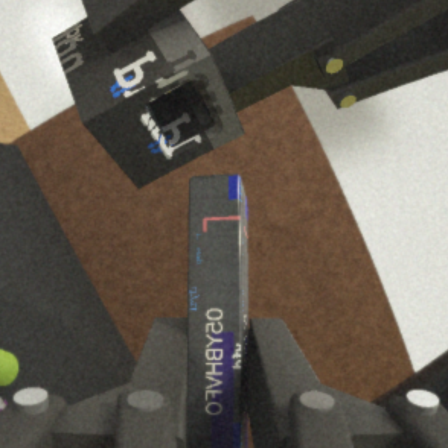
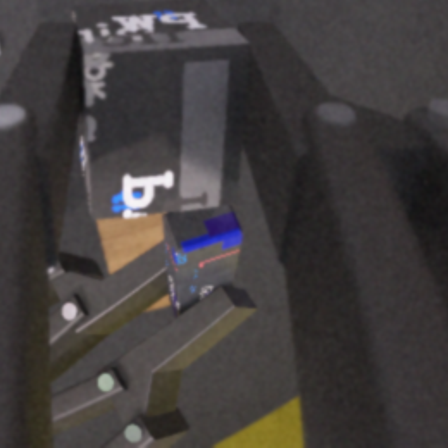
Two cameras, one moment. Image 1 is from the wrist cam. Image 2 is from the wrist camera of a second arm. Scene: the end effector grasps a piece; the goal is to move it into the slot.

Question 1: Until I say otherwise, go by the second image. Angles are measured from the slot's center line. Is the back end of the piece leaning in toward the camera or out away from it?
away
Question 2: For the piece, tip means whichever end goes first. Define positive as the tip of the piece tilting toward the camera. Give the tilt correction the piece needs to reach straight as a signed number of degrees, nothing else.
-26
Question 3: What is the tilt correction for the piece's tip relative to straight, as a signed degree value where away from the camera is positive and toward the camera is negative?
+26°
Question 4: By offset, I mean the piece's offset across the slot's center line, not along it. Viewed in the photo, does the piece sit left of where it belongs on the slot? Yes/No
No
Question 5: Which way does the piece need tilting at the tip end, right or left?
Right
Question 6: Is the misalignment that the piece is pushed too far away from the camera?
Yes
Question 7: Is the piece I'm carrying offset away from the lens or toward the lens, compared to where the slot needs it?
It's offset away from the lens.
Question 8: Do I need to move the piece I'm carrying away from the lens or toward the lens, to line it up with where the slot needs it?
I need to move it toward the lens.
